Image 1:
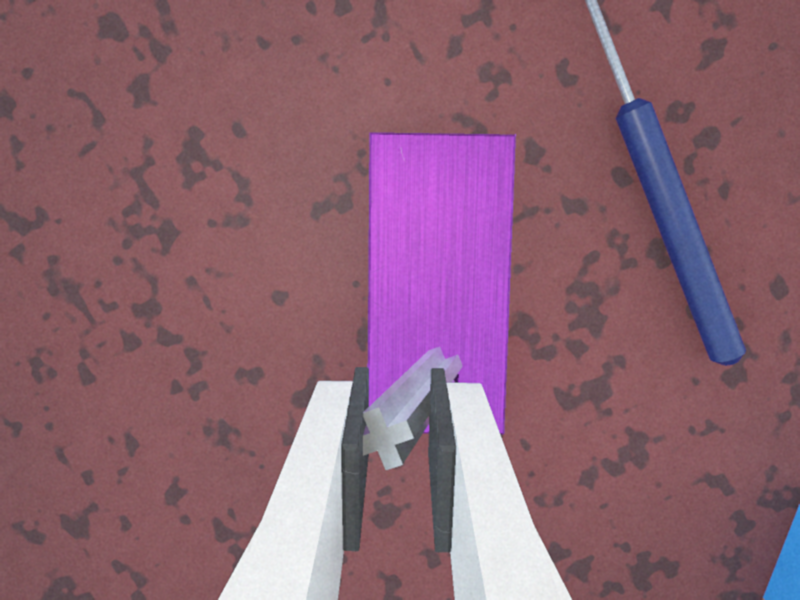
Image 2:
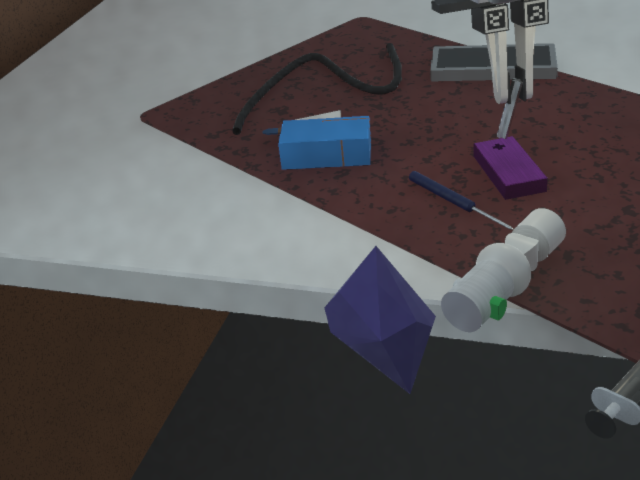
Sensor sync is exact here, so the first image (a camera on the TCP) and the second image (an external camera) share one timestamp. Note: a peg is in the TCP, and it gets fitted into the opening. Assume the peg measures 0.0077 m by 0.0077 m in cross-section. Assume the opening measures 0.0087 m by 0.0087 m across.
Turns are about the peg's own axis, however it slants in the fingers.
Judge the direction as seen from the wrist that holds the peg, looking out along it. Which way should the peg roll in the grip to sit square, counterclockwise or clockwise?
clockwise
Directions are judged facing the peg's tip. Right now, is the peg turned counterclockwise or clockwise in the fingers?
clockwise
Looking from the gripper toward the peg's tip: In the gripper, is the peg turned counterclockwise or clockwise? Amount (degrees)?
24° counterclockwise
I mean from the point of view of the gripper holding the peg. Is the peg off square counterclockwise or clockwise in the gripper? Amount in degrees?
24° counterclockwise
